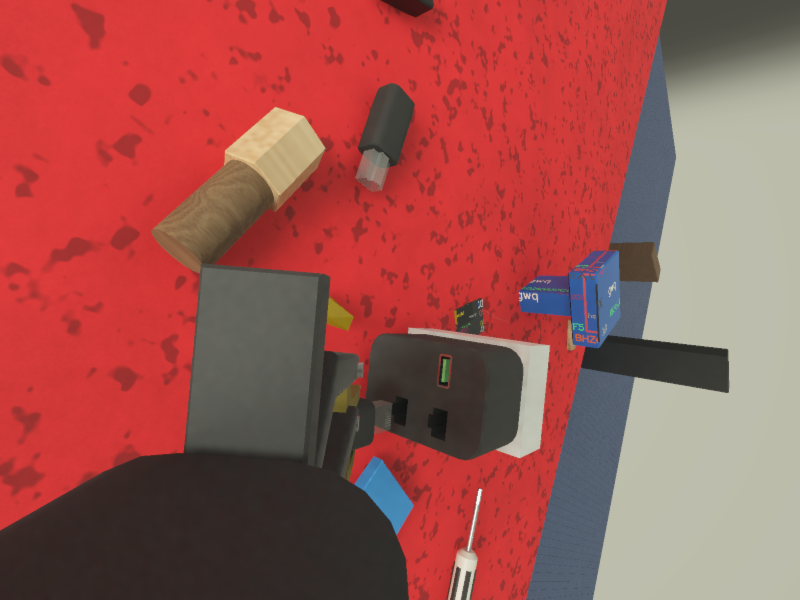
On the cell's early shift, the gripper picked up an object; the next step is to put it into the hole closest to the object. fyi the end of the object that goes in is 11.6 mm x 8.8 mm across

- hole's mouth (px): (400, 411)
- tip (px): (385, 414)
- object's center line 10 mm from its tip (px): (370, 418)
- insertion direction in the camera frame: [0.66, 0.08, 0.75]
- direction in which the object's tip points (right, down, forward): [0.61, 0.06, 0.79]

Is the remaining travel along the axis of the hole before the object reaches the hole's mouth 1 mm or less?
no
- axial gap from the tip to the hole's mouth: 0.99 cm
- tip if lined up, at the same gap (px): (385, 414)
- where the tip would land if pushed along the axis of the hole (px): (400, 411)
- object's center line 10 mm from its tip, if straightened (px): (369, 417)

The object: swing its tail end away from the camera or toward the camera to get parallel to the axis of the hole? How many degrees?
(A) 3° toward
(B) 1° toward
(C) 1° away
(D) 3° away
D

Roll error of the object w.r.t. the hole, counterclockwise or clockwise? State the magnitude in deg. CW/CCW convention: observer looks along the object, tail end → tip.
1° counterclockwise

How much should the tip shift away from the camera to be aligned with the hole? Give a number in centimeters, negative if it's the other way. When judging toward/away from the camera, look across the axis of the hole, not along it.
-0.01
